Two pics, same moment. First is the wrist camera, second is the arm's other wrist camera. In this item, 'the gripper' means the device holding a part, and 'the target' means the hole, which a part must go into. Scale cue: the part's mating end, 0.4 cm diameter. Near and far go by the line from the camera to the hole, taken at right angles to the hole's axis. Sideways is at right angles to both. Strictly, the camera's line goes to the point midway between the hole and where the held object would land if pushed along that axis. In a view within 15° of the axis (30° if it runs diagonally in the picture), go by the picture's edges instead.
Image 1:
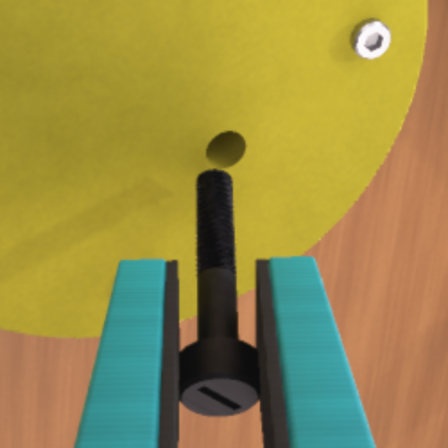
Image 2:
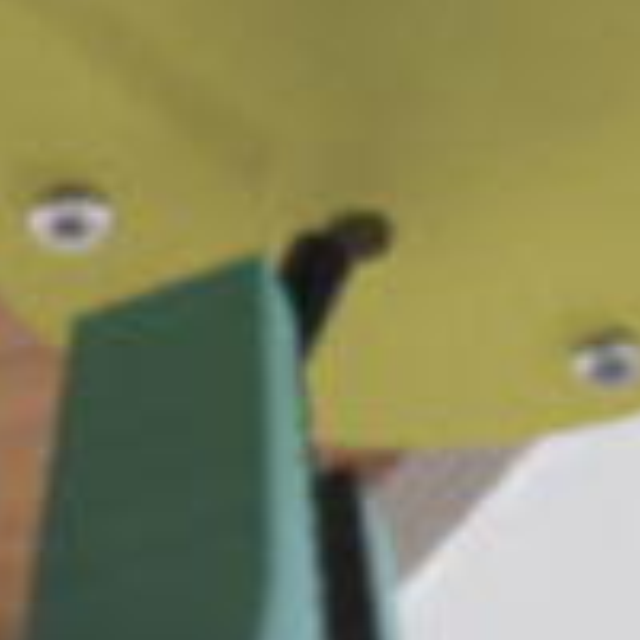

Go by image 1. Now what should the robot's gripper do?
Swing the part's rear end 24 degrees to the right and 10 degrees nearer to the camera, pivoting on its tip. Shift the part 2.8 mm to the right. Then slide it straight in.
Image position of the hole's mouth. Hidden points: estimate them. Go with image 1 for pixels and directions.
[226, 149]
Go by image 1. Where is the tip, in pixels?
[214, 179]
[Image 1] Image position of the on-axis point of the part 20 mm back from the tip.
[218, 357]
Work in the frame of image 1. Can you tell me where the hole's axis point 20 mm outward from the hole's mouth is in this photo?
[298, 261]
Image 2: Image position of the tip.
[322, 255]
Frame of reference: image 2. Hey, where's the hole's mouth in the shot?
[357, 237]
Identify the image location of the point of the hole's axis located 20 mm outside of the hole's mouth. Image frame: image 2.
[399, 540]
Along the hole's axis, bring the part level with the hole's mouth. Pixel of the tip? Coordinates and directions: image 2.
[318, 221]
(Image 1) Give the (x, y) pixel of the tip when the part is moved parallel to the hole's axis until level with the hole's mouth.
[206, 166]
